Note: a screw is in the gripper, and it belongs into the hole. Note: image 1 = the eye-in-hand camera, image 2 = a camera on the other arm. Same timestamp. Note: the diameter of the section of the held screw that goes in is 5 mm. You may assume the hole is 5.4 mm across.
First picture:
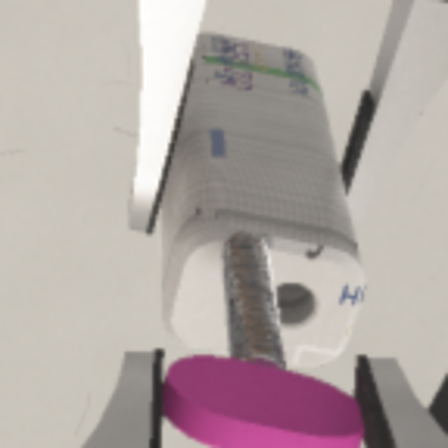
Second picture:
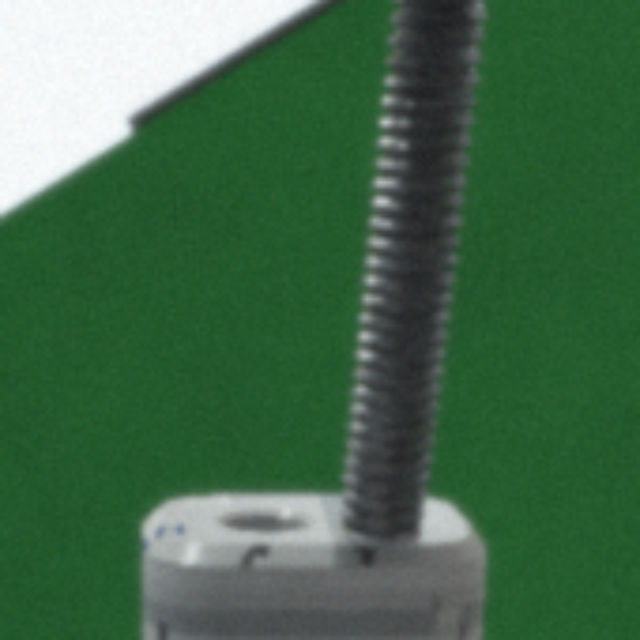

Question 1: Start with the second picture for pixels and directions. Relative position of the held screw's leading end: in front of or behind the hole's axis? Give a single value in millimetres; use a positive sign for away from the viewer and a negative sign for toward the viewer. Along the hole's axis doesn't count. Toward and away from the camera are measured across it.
-5.1

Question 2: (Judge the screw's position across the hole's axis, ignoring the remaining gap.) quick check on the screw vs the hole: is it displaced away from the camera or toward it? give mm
toward the camera, 5.1 mm

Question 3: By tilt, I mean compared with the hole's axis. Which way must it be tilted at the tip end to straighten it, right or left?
right

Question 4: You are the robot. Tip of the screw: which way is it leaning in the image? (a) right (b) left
b

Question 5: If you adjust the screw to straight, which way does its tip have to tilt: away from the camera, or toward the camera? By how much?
Toward the camera, 9 degrees

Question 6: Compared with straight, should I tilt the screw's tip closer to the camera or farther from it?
Closer to the camera.
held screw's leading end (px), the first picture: (244, 253)
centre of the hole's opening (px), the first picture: (290, 305)
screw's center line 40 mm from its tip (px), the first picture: (264, 427)
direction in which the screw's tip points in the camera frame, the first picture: [0.01, -0.33, 0.94]
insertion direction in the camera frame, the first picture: [0.00, -0.50, 0.87]
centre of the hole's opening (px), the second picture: (266, 520)
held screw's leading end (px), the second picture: (379, 533)
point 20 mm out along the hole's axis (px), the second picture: (271, 181)
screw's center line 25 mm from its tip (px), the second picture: (430, 89)
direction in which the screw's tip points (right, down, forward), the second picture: [-0.05, 0.88, 0.47]
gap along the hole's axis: 0.5 mm
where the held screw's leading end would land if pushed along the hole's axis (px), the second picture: (379, 542)
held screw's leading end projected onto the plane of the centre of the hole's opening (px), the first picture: (244, 250)

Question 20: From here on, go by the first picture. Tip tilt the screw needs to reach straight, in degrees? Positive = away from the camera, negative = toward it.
-10°

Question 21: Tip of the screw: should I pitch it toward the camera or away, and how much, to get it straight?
Toward, 10°
